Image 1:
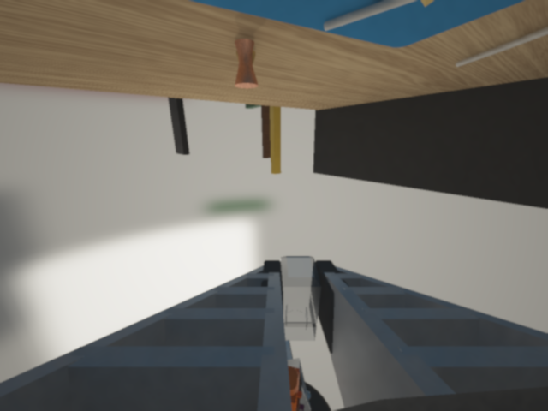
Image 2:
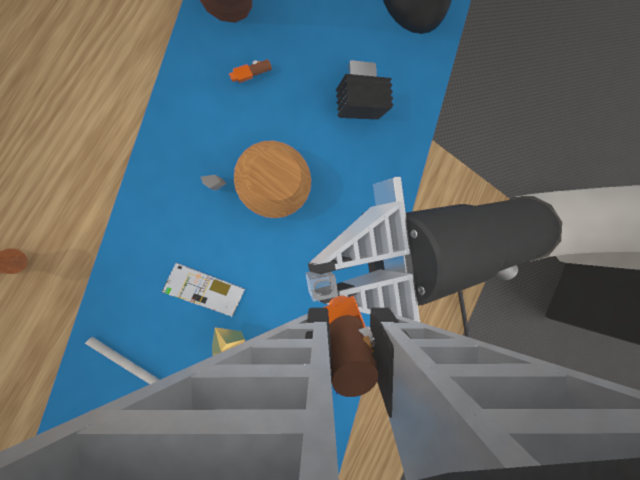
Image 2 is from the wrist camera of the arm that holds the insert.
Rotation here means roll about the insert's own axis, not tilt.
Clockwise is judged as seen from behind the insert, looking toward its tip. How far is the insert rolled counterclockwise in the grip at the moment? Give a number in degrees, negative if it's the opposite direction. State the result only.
+22

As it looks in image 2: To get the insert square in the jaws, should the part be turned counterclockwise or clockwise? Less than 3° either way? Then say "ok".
clockwise

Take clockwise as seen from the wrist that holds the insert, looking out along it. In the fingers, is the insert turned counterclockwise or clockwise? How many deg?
counterclockwise, 22°

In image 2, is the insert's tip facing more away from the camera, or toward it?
away
